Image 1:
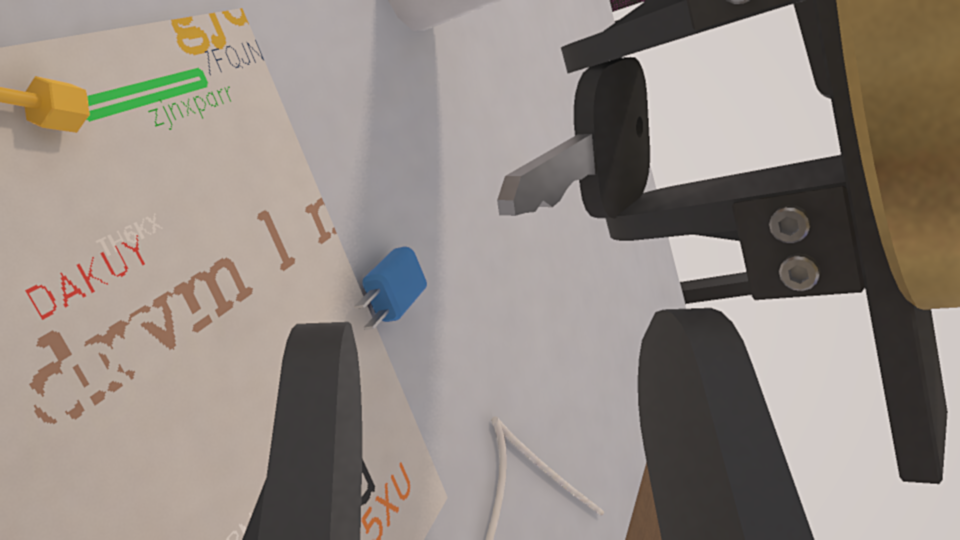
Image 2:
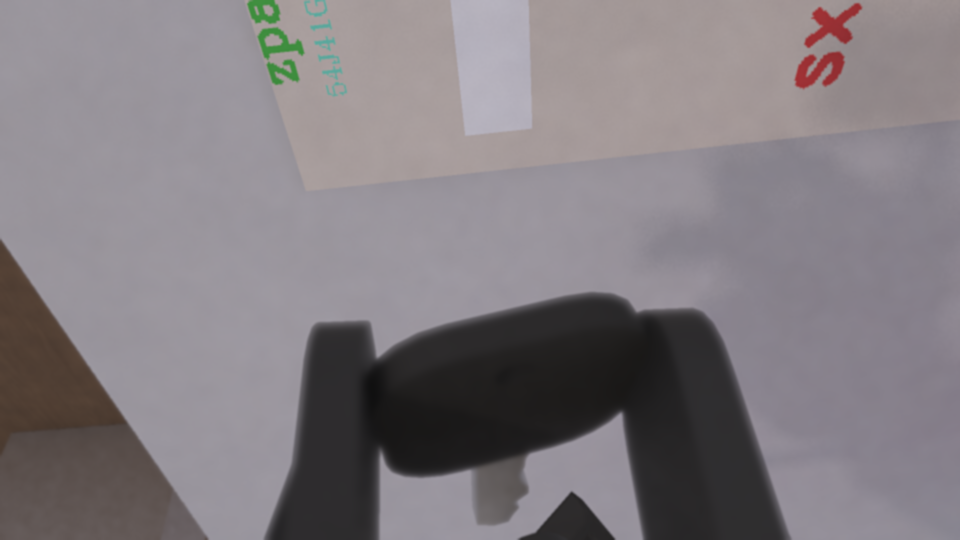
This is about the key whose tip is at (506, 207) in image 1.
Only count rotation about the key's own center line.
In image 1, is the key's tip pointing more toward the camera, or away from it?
Toward

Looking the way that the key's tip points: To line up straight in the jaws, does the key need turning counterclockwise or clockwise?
Clockwise
